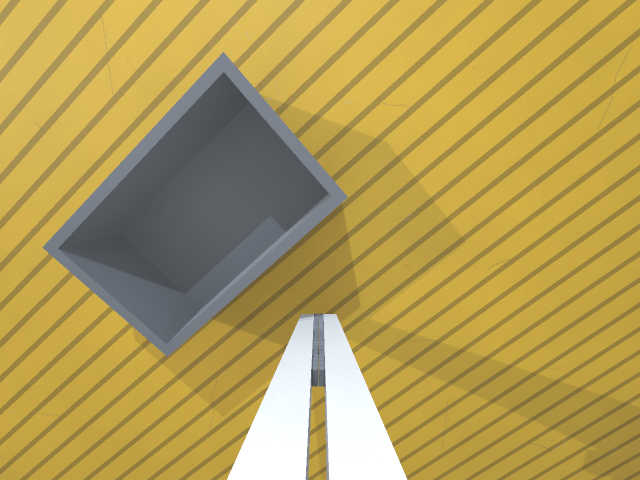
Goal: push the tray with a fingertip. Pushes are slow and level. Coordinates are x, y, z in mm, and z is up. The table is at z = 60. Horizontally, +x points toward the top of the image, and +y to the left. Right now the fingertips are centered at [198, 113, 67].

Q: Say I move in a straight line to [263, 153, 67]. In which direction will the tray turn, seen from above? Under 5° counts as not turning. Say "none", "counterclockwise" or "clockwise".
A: counterclockwise
